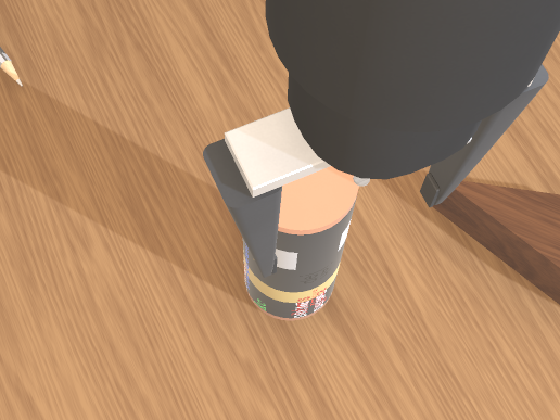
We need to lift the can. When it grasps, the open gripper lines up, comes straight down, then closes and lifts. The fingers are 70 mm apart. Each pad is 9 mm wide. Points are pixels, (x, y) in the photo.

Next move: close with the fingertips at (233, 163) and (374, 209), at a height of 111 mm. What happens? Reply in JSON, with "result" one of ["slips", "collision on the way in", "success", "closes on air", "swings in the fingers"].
{"result": "success"}
